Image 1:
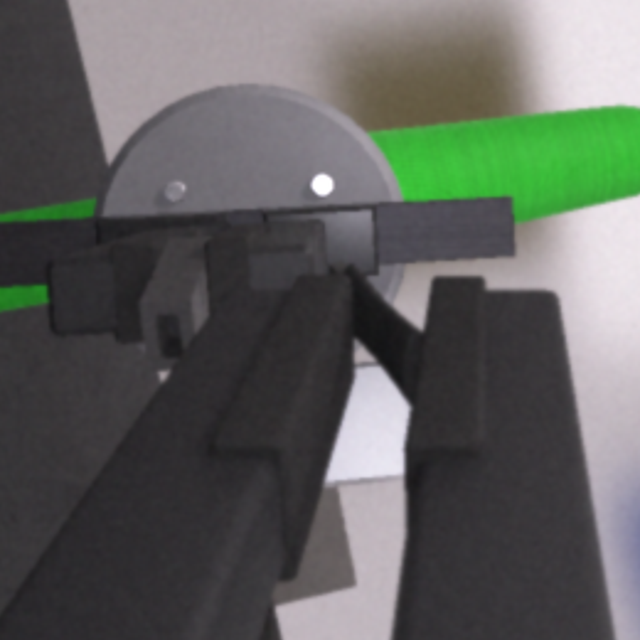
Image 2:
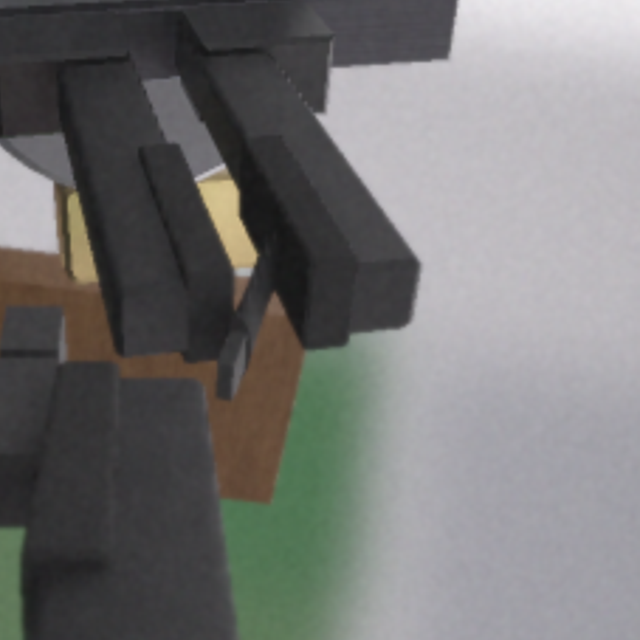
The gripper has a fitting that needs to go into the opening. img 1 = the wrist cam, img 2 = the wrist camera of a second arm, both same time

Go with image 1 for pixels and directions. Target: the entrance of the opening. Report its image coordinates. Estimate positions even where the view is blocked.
(169, 336)
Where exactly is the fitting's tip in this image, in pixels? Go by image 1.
(336, 281)
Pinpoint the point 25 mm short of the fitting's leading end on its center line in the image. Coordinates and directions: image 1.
(408, 361)
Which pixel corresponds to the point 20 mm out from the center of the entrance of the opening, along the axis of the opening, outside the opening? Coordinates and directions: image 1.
(138, 422)
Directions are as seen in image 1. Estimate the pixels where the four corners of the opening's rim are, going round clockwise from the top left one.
(154, 315), (178, 313), (183, 357), (160, 359)
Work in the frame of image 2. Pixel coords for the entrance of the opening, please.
(37, 341)
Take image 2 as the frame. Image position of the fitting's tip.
(224, 382)
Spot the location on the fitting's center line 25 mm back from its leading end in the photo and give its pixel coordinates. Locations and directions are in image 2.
(266, 271)
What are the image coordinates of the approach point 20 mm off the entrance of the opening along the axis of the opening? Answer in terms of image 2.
(50, 244)
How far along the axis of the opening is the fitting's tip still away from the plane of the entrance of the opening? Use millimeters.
0.5 mm
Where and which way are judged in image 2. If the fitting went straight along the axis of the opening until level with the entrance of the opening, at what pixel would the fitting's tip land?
(224, 385)
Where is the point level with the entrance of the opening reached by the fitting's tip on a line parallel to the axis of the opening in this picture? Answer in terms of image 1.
(336, 280)
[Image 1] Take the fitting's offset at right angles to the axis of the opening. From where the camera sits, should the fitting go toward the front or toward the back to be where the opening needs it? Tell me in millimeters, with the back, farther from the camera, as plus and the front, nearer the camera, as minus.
+11.1 mm
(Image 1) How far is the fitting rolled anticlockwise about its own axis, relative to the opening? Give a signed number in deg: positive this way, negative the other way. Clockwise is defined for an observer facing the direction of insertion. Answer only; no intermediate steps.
-1
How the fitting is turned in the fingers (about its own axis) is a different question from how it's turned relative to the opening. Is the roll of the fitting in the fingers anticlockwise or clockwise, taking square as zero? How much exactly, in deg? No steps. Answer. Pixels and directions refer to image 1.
0°
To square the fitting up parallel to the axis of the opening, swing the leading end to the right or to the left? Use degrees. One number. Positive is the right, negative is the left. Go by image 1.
+16
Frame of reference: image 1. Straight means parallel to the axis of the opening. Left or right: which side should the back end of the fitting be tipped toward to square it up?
Left
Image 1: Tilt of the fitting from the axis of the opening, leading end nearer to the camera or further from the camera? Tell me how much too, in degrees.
further, 6°
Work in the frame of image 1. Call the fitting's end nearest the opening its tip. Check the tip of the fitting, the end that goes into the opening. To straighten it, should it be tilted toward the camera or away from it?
Toward the camera
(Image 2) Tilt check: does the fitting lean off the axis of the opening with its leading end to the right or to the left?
left
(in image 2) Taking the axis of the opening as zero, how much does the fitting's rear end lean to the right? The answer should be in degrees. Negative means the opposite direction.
+17
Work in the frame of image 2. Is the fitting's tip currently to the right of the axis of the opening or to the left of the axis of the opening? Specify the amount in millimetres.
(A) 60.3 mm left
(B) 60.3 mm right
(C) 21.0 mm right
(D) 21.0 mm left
C
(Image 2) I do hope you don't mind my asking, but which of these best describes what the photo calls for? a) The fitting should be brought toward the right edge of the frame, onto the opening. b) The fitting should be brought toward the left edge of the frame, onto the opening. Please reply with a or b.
b
